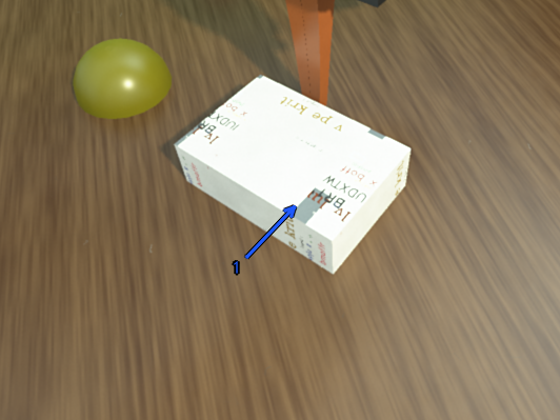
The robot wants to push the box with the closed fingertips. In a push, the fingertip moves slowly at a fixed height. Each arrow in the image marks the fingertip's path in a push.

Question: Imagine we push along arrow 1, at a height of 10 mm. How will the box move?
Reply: It slides, and turns counterclockwise by about 5° (seen from above).
